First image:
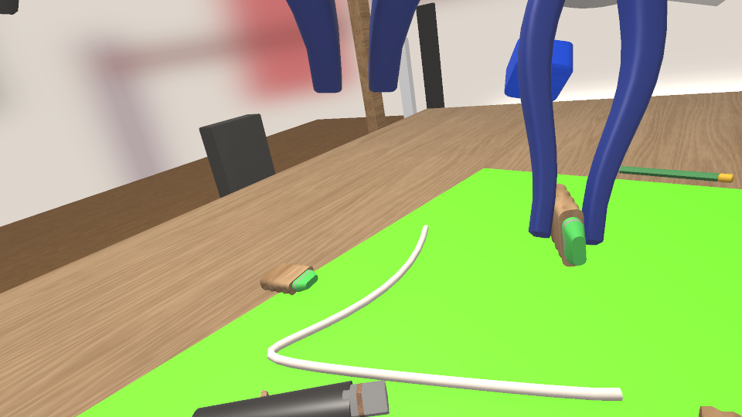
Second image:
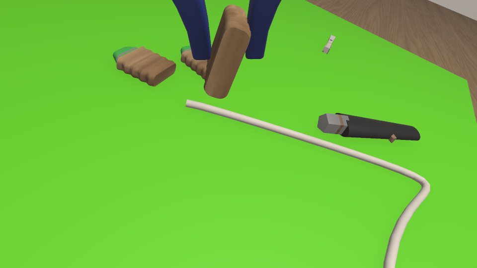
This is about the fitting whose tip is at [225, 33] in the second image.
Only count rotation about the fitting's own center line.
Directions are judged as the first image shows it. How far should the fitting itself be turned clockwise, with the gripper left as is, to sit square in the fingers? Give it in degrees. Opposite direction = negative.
21
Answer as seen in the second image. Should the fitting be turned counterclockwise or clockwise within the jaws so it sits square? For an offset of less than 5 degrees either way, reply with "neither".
counterclockwise
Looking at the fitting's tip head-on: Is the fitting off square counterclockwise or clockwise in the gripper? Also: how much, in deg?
counterclockwise, 21 degrees
